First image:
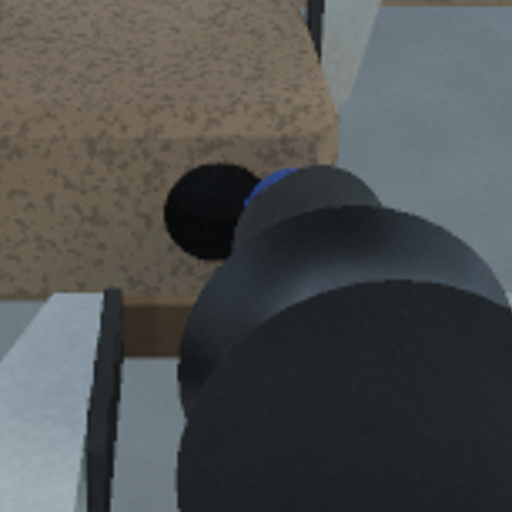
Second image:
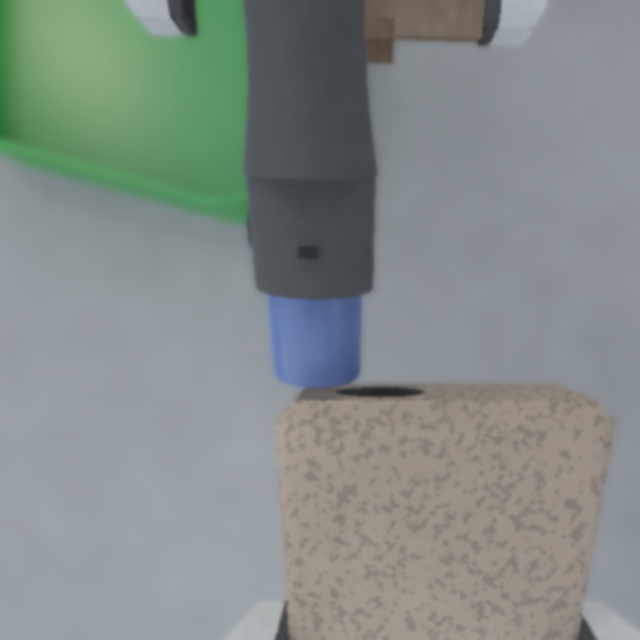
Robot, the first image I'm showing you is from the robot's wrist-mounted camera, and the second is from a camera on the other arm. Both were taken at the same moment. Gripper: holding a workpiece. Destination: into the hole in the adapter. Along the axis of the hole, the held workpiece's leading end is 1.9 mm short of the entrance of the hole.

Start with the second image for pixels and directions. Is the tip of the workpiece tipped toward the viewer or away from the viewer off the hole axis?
Away
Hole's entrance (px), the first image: (218, 213)
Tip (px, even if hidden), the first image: (295, 219)
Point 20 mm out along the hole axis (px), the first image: (230, 324)
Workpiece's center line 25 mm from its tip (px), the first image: (325, 307)
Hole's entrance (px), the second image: (380, 391)
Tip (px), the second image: (317, 374)
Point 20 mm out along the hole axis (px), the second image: (381, 178)
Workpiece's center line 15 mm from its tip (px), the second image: (312, 215)
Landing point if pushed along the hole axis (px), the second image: (318, 392)
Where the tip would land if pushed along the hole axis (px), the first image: (293, 210)
